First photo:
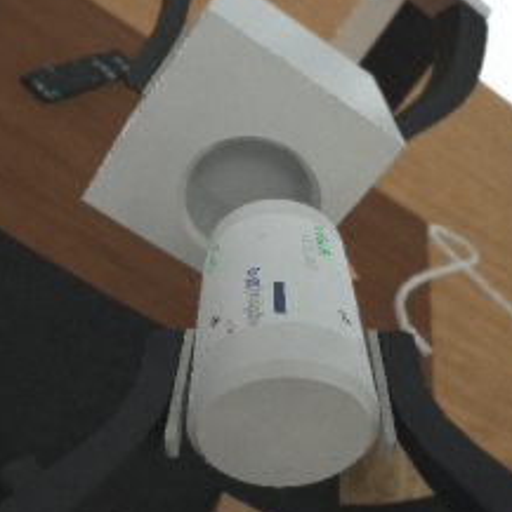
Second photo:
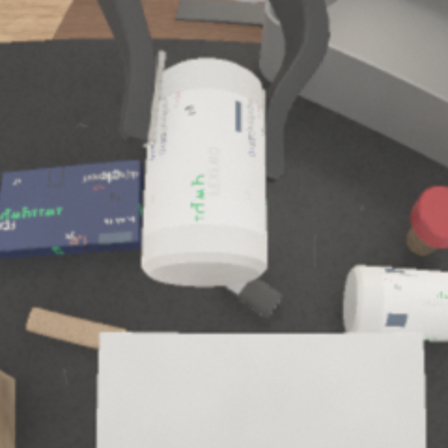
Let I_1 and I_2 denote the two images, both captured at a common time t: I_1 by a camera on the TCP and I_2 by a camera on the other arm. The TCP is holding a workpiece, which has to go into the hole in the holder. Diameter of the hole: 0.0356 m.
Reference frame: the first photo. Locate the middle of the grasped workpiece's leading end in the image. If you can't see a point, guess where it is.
(274, 255)
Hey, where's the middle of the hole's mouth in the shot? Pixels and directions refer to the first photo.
(248, 203)
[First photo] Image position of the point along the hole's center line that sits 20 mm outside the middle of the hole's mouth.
(245, 241)
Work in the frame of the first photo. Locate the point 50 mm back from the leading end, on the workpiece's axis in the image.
(282, 399)
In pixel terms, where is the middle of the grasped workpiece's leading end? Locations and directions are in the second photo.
(204, 275)
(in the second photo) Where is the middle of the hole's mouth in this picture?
(233, 350)
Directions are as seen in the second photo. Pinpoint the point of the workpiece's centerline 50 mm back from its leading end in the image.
(206, 112)
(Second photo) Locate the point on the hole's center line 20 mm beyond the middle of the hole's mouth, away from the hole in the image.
(234, 276)
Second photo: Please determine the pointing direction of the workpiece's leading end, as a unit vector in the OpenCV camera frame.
[0.02, 0.97, -0.24]
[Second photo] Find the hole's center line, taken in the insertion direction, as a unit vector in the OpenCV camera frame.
[0.00, 0.97, -0.26]
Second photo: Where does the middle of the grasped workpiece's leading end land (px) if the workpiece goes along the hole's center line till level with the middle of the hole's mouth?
(202, 350)
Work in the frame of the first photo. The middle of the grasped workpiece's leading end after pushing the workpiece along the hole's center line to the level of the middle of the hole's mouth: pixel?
(274, 216)
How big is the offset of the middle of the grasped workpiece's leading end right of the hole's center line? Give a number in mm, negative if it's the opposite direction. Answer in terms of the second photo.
-8.1
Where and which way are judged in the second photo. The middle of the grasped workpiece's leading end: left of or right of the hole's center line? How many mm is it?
Left, 8.1 mm
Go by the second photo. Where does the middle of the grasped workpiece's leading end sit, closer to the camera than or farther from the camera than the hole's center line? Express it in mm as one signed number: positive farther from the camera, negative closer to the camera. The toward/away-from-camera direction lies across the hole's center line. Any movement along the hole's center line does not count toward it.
-0.3
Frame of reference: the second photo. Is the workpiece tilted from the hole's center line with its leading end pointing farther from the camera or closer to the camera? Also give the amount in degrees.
Farther, 1°
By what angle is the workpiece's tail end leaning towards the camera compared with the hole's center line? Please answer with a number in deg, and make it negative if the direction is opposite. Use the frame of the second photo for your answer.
1
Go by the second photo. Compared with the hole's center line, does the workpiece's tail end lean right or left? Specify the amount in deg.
Left, 1°
